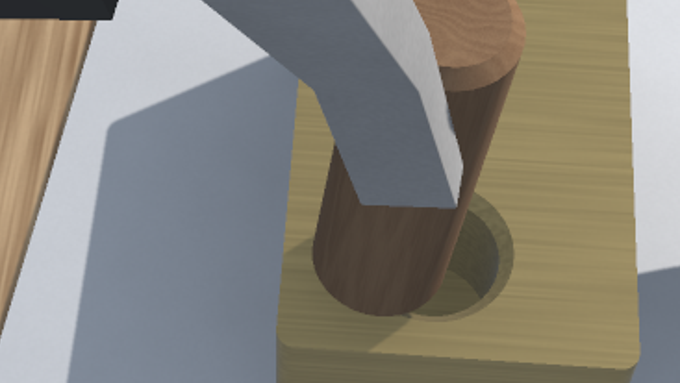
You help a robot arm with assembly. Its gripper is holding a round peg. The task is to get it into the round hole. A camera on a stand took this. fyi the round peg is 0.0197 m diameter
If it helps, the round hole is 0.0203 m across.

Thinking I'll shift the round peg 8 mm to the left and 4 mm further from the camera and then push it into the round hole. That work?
No. That move goes the wrong way. Swing the round peg's upper end 5.2° to the left, pivoting on its bottom. Move the round peg 8 mm to the right and 4 mm further from the camera. Then slide it straight in.
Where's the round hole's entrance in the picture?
(432, 249)
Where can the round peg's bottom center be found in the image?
(377, 263)
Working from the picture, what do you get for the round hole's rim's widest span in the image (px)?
137 px
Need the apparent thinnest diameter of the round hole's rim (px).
117 px
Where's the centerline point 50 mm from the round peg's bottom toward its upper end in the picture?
(433, 63)
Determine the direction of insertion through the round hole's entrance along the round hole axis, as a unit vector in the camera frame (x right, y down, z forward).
[-0.02, 0.55, 0.84]
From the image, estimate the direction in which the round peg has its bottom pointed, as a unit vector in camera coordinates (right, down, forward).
[-0.11, 0.55, 0.83]
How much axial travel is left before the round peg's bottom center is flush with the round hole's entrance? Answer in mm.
1 mm
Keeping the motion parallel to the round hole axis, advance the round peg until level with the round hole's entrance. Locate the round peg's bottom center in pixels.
(377, 267)
